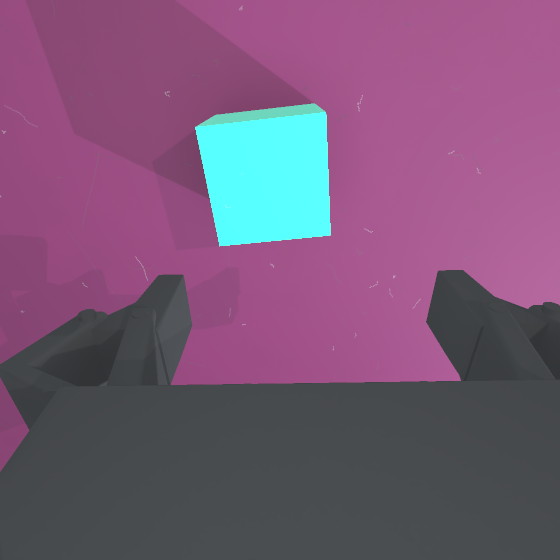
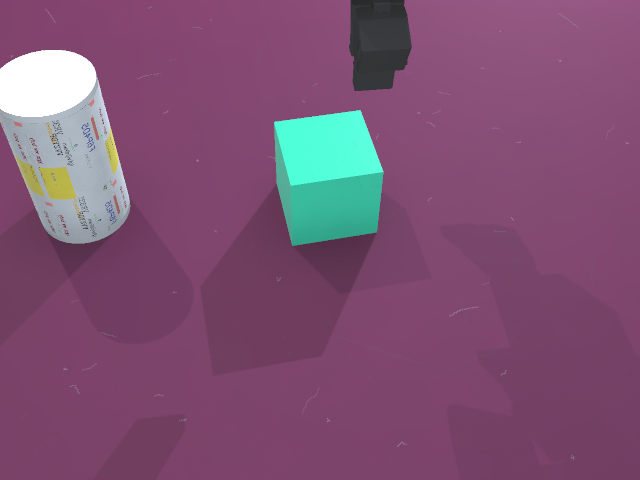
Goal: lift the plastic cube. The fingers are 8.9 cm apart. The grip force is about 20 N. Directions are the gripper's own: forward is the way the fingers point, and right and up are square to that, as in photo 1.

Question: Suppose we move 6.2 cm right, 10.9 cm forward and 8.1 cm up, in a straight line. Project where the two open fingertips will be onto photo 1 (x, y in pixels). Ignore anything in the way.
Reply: (331, 54) and (502, 51)

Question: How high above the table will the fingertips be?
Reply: 3.3 cm

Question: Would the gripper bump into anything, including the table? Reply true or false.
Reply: true

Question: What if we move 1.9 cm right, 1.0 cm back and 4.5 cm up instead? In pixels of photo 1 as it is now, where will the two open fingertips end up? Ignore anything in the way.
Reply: (224, 186) and (541, 180)

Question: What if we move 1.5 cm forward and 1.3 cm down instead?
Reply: (201, 308) and (413, 305)
